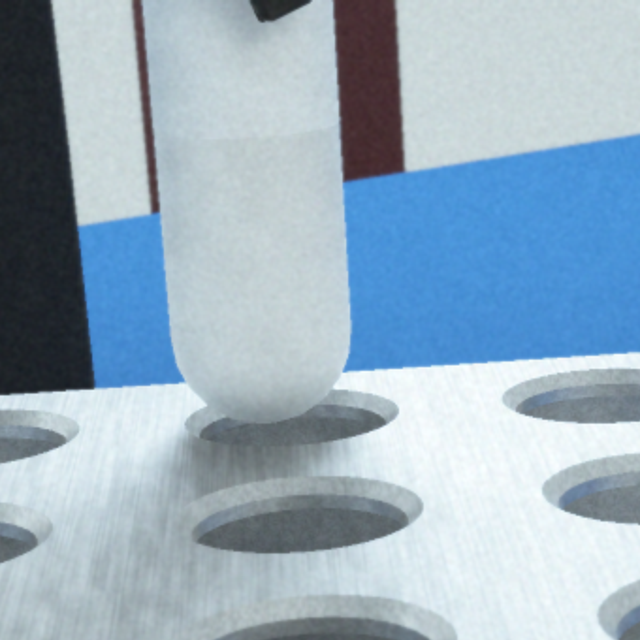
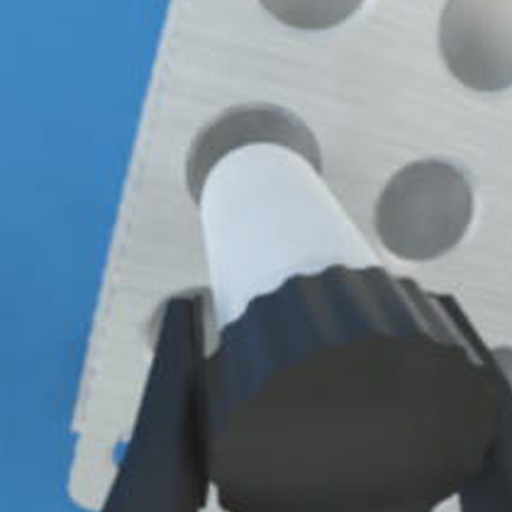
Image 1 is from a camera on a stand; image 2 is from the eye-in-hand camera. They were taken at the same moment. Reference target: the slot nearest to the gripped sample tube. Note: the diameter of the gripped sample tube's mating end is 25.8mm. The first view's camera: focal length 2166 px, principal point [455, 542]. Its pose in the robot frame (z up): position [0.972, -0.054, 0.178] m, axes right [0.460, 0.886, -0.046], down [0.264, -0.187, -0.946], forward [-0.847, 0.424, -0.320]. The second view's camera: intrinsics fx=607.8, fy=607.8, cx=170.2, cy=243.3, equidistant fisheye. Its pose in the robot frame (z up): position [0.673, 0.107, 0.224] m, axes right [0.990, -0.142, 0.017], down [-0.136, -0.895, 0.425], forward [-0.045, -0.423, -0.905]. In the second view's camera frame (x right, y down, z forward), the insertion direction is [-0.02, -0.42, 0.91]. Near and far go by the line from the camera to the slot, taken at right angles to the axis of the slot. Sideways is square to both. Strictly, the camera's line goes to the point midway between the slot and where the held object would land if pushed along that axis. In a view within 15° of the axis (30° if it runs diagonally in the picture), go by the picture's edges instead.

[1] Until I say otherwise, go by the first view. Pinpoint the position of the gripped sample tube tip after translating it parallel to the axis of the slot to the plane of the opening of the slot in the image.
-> [267, 420]

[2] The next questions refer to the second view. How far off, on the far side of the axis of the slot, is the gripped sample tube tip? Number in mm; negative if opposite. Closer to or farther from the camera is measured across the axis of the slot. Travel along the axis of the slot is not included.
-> +3.6

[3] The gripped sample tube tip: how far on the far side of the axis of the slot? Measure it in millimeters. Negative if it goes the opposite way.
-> +3.6

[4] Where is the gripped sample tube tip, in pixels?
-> [254, 185]

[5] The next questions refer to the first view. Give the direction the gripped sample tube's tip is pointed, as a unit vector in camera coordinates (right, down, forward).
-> [0.04, 0.95, 0.31]

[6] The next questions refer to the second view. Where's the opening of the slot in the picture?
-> [254, 169]

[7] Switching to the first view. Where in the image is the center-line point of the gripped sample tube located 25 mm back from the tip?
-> [255, 248]

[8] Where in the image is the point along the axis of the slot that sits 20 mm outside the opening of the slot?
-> [282, 281]

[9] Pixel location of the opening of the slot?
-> [292, 416]

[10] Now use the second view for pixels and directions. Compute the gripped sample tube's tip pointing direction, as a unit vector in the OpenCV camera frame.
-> [-0.01, -0.42, 0.91]

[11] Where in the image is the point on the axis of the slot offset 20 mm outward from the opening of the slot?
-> [269, 201]

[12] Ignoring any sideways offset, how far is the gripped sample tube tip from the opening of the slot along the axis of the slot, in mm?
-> 0.2 mm

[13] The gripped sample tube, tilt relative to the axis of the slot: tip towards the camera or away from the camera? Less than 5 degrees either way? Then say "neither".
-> neither

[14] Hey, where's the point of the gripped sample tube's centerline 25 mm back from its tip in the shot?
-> [272, 229]

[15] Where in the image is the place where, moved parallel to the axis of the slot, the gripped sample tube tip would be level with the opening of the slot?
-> [254, 185]

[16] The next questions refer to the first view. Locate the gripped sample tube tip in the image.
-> [267, 418]

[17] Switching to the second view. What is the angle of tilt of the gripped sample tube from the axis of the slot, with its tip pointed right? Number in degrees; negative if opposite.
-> +0.2

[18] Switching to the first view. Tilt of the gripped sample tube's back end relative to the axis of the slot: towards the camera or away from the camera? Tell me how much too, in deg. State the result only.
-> 0.5 degrees away

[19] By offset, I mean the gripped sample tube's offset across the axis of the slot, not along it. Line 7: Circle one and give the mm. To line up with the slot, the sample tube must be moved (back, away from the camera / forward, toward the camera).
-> Back, away from the camera, 1.2 mm

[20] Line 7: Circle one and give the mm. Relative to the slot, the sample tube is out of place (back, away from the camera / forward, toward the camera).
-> Forward, toward the camera, 1.2 mm
